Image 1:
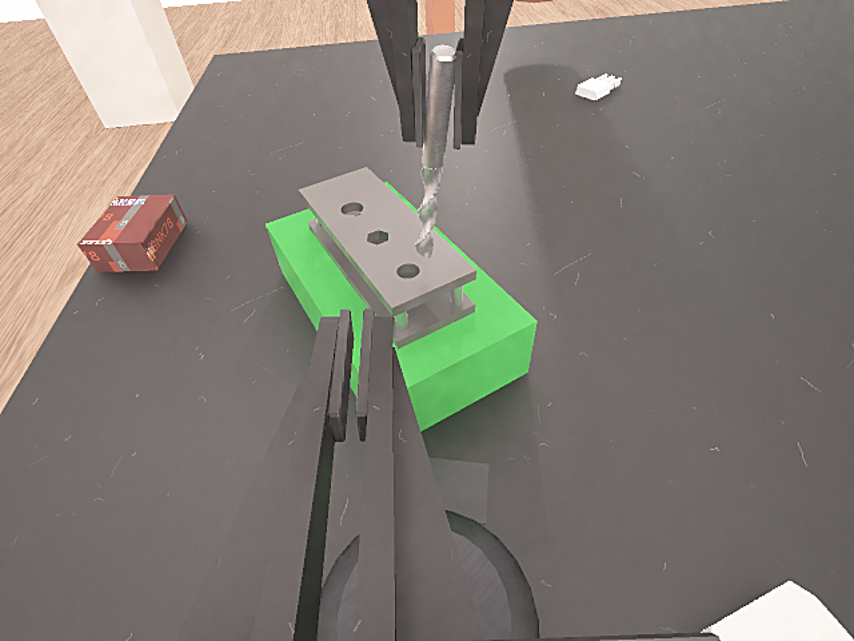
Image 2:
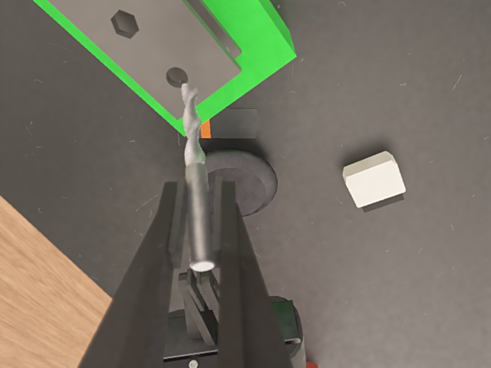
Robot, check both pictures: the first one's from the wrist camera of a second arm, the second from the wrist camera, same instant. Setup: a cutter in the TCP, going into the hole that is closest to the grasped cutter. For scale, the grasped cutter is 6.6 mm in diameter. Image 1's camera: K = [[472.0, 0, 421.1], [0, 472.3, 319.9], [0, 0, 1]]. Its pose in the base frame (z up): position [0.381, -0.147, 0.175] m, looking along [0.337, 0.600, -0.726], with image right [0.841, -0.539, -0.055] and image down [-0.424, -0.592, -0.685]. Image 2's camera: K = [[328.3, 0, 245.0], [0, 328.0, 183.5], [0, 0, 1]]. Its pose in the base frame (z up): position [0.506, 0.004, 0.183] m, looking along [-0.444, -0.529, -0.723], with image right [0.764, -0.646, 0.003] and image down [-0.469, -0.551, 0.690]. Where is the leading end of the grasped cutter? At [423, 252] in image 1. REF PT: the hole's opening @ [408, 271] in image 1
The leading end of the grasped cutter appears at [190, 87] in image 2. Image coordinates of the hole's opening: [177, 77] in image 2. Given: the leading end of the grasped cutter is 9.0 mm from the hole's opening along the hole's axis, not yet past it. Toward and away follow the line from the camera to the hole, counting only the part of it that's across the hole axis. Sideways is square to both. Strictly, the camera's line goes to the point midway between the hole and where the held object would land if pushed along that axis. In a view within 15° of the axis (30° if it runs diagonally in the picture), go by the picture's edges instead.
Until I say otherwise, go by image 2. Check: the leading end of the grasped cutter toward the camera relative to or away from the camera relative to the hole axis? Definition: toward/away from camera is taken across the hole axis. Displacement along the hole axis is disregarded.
Toward
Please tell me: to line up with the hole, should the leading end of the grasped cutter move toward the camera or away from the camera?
Away
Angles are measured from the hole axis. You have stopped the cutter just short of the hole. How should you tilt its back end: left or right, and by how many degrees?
Left, 11.2°
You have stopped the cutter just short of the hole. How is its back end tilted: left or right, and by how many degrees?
Right, 11.2°
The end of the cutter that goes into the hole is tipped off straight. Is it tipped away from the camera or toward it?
toward
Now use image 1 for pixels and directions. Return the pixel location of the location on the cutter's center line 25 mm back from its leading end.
[428, 201]
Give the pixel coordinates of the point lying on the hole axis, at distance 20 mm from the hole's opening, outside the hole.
[403, 227]
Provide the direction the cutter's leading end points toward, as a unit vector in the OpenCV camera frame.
[-0.06, 0.54, 0.84]
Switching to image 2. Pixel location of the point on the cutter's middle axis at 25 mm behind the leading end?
[193, 133]
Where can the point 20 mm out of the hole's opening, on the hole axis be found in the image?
[168, 103]
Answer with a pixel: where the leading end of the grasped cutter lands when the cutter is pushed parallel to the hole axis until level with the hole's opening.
[192, 77]
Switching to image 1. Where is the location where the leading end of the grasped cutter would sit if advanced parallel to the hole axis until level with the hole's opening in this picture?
[424, 271]
